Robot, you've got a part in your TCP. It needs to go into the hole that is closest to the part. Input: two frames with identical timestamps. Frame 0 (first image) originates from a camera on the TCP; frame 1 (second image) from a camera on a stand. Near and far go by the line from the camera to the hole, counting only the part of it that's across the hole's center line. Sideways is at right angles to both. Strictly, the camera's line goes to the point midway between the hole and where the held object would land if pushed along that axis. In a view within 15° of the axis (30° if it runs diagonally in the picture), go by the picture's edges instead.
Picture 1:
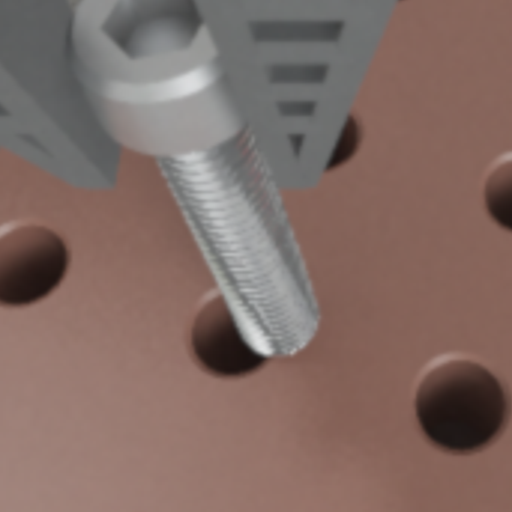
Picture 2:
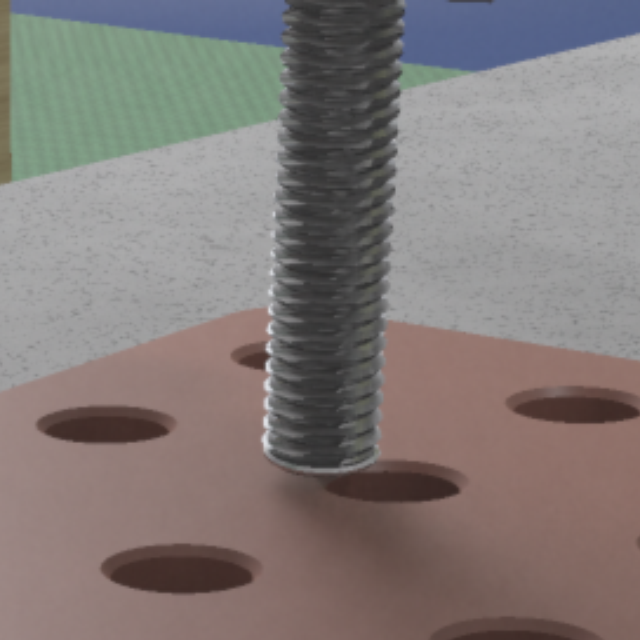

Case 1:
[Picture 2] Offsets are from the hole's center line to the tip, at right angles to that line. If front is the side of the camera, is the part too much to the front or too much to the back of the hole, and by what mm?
Too much to the back, 1.1 mm.

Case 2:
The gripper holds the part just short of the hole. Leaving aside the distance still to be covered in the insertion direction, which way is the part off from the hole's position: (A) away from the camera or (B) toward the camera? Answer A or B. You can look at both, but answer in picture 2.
A

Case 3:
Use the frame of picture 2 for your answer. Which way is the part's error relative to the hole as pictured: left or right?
Left

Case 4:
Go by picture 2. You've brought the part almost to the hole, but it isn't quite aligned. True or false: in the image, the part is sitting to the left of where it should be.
True

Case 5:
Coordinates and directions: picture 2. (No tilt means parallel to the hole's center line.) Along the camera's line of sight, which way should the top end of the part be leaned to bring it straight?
Away from the camera
